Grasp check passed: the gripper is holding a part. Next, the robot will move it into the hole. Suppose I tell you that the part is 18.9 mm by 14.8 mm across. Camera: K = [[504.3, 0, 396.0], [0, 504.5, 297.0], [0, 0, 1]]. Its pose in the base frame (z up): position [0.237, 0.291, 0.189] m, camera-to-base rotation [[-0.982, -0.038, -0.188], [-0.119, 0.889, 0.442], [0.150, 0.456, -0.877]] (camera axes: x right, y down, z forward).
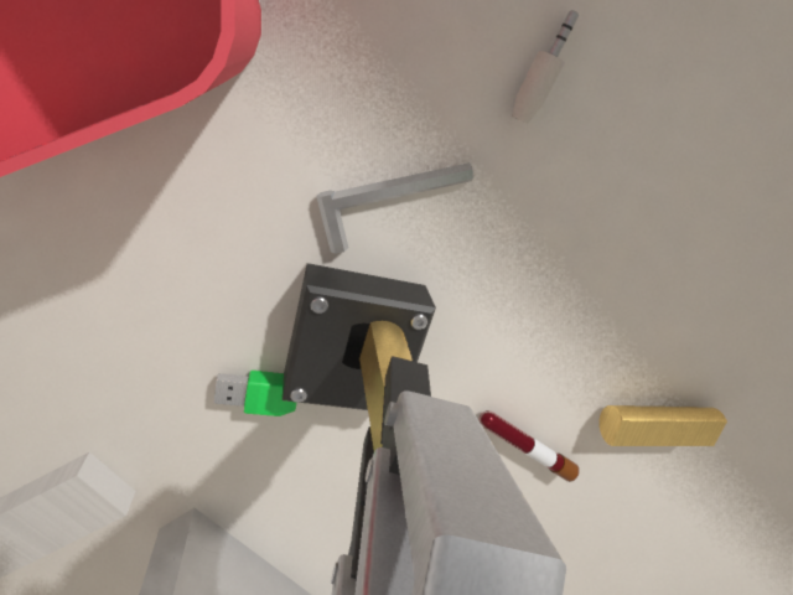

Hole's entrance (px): [362, 346]
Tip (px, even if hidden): [379, 342]
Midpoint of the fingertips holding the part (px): [394, 405]
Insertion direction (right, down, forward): [-0.15, -0.46, 0.88]
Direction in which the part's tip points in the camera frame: [-0.15, -0.46, 0.88]
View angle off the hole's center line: 33 degrees
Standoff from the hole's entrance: 1 mm
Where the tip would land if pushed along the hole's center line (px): [378, 340]
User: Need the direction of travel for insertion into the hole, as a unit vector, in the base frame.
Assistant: [0.00, 0.00, -1.00]
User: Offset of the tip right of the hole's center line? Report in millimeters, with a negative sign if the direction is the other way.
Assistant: 6
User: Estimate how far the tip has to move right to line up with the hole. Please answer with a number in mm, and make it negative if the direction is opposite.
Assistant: -6
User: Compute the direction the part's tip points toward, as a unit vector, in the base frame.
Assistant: [0.00, 0.00, -1.00]
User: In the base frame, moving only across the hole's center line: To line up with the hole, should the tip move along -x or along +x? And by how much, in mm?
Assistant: +x, 6 mm
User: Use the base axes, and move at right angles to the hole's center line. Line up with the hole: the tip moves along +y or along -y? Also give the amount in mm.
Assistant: +y, 3 mm
